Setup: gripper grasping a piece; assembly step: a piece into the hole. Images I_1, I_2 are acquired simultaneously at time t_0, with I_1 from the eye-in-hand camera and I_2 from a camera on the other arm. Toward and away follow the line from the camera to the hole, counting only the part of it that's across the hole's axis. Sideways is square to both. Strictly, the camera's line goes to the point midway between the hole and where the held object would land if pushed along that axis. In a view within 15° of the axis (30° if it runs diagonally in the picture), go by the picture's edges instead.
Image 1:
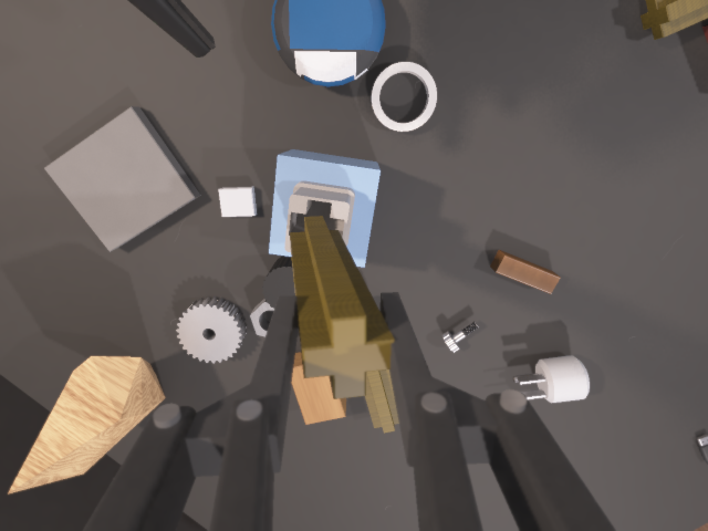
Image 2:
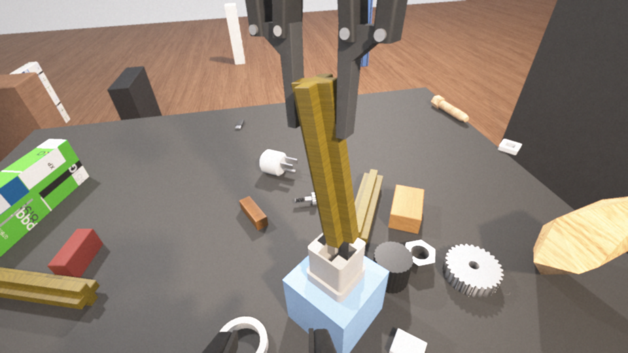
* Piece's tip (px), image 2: [340, 236]
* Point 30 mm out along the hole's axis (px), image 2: [337, 212]
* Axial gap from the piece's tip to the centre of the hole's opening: 4.8 mm
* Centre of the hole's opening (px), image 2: [336, 245]
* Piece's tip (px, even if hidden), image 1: [314, 239]
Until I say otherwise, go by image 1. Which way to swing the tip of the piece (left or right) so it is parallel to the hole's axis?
Right
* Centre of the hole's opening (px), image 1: [316, 227]
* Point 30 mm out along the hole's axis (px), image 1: [308, 245]
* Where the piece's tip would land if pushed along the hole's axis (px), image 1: [315, 236]
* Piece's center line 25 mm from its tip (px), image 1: [319, 257]
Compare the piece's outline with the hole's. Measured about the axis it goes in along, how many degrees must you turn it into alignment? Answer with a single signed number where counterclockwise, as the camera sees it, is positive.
-9 degrees
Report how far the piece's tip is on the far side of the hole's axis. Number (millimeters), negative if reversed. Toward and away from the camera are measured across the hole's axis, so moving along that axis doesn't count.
4.3
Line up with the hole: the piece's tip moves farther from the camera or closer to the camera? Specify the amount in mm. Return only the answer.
4.3 mm closer
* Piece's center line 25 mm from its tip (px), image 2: [335, 205]
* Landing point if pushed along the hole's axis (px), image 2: [340, 240]
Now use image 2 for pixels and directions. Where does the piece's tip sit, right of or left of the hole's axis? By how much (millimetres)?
2.6 mm right
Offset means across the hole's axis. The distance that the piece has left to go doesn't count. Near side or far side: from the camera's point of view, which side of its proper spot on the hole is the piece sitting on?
Far side
